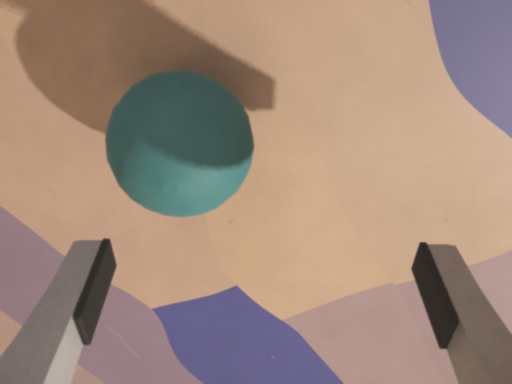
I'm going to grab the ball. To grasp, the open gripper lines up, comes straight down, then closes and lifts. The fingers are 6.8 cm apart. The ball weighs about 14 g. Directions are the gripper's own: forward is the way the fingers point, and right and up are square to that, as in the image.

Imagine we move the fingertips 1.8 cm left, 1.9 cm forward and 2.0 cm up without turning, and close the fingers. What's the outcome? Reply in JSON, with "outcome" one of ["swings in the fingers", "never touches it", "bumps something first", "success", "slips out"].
{"outcome": "success"}

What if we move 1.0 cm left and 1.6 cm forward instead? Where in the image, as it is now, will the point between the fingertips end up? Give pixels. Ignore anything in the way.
(225, 207)

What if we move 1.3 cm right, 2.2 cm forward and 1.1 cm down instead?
(310, 223)

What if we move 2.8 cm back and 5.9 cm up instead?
(282, 32)

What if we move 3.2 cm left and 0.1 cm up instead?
(123, 247)

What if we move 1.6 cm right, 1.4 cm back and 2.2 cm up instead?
(361, 223)

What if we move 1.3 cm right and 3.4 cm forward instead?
(310, 168)
